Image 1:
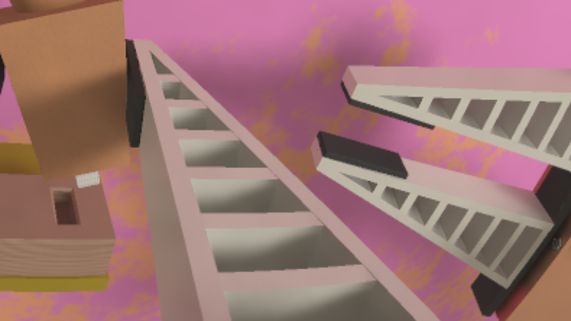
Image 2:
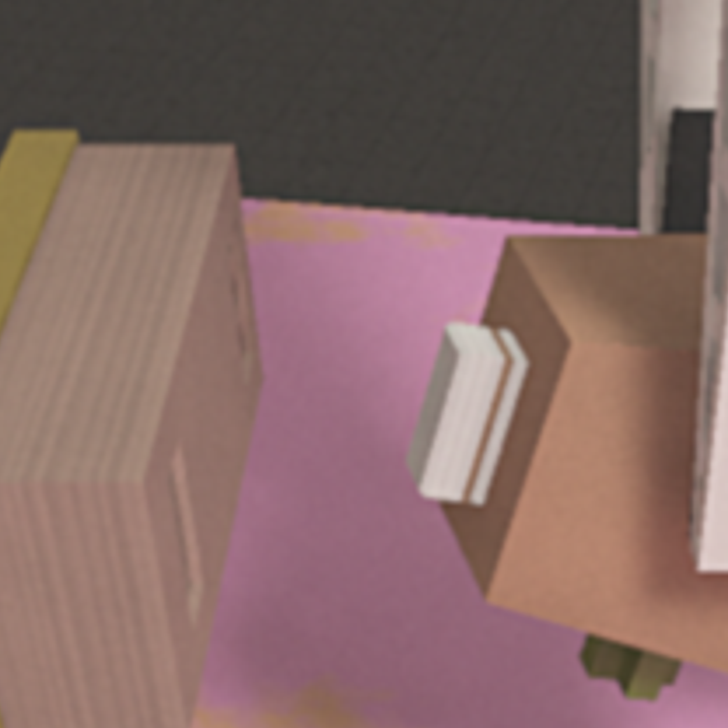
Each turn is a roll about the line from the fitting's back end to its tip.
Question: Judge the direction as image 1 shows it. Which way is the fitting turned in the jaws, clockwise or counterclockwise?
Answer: Counterclockwise
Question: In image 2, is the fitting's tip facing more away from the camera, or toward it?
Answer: Toward
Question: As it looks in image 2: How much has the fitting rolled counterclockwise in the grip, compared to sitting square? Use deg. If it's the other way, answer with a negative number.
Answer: -6
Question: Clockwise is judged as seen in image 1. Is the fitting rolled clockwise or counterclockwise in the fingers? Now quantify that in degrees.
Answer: Counterclockwise, 6 degrees
